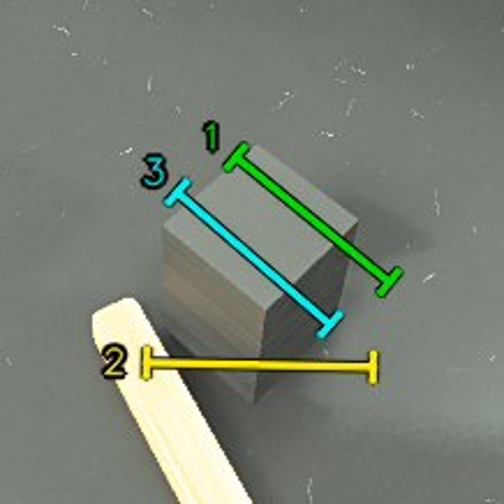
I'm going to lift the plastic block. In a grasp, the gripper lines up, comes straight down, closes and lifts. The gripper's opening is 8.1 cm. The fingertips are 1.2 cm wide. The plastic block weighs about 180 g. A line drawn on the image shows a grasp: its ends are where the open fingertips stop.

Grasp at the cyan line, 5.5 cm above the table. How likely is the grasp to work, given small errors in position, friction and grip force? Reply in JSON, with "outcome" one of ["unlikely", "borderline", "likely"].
{"outcome": "likely"}
